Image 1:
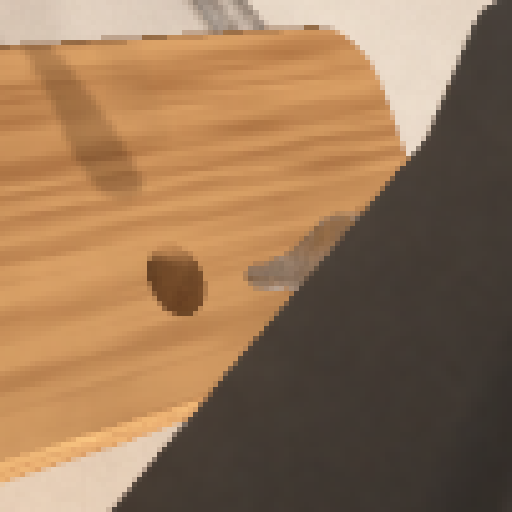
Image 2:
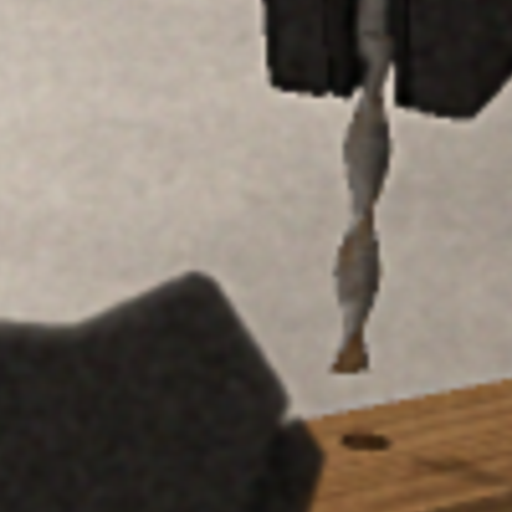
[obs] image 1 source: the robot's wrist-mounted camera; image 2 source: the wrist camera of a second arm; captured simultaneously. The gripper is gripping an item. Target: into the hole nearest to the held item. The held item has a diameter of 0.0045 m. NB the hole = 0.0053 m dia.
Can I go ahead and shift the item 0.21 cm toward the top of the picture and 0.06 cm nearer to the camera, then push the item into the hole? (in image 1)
No. Tilt the item's tail end 3° further from the camera, pivoting on its leading end. Then make that move, and slide it straight in.
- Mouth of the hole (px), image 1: (176, 279)
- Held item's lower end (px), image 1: (269, 276)
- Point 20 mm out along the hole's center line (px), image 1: (405, 186)
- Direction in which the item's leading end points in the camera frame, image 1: [-0.81, 0.35, 0.48]
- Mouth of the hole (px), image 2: (366, 442)
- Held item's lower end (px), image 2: (349, 369)
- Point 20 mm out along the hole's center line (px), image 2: (374, 238)
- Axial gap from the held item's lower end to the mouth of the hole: 0.68 cm
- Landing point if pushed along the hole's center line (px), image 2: (347, 437)
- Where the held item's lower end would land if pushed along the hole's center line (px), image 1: (194, 306)
